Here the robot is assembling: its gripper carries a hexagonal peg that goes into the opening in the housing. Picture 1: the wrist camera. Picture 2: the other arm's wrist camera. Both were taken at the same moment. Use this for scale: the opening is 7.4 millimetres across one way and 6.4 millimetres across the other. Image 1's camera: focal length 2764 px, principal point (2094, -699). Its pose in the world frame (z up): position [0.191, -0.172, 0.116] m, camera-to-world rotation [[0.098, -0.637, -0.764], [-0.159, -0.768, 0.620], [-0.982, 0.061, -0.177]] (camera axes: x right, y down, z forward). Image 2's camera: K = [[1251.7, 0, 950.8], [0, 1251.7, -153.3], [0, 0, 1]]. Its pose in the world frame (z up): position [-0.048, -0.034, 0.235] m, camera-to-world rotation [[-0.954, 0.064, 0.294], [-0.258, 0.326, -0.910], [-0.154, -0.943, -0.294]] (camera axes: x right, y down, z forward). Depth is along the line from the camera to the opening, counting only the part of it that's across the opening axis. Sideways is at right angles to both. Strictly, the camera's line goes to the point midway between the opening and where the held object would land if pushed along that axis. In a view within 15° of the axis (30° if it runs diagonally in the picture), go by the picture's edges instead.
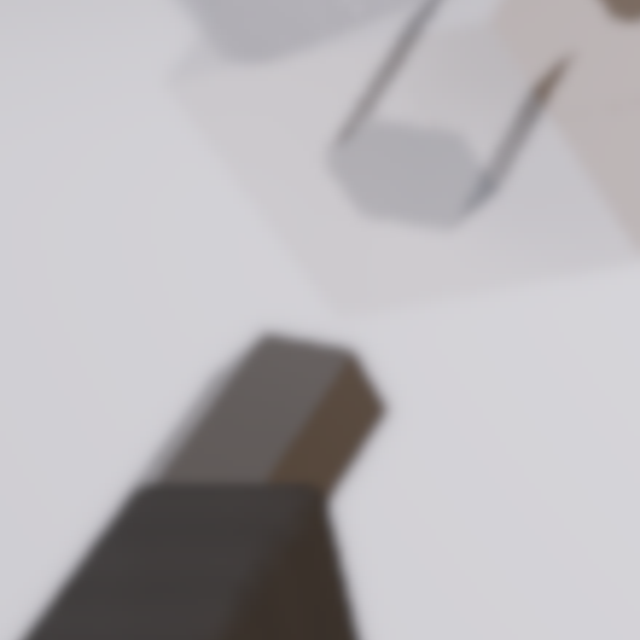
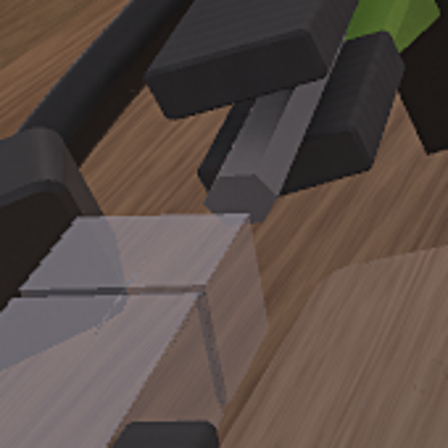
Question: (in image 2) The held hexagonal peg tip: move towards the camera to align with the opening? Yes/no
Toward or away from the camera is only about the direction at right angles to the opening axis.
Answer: no
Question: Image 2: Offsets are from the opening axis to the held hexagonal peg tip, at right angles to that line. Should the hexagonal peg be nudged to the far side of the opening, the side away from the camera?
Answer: Yes
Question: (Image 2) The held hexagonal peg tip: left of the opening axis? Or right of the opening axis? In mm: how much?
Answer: right, 1.3 mm
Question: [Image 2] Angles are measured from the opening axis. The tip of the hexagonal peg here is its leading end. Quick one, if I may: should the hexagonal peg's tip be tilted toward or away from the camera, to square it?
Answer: Away
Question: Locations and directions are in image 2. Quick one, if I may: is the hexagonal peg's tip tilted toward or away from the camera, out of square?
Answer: Toward
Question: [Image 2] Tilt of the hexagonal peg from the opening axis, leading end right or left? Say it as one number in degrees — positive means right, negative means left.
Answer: 5
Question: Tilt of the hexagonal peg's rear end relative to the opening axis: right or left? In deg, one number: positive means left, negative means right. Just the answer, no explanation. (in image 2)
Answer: 5
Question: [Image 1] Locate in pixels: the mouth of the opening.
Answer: (410, 175)
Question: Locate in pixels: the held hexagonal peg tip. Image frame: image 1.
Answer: (302, 392)
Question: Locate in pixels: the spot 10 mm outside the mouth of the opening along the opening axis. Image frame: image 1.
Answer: (301, 360)
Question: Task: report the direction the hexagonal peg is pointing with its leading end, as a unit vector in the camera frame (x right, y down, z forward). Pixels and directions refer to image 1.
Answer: [-0.07, -0.40, 0.92]
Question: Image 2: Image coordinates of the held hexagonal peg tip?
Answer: (240, 200)
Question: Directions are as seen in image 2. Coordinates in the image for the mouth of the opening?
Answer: (176, 274)
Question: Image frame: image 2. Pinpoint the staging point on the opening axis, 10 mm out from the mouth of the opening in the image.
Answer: (218, 209)
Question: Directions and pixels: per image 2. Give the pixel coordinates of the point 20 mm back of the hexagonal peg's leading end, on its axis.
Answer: (288, 96)
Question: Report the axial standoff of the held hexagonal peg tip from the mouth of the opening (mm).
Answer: 8.8 mm
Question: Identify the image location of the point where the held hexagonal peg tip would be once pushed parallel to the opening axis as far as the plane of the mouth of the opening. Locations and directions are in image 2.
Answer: (204, 256)
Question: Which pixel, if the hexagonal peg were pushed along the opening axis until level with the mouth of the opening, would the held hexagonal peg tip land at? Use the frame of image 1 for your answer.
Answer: (396, 229)
